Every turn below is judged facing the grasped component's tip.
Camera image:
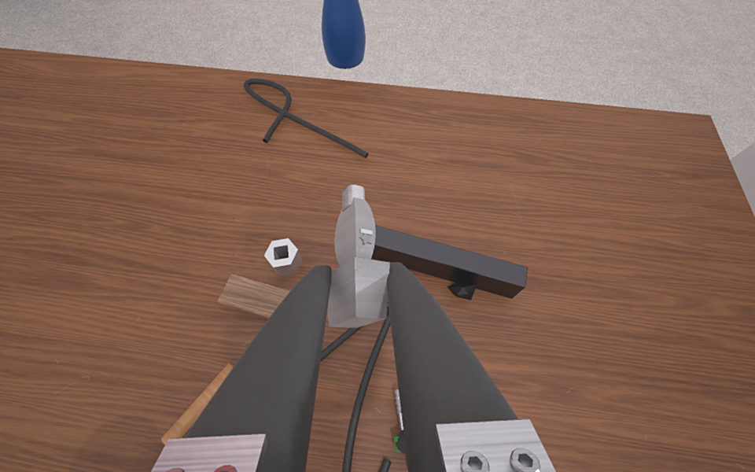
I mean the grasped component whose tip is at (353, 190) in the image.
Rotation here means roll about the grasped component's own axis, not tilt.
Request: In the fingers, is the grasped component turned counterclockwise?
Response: yes
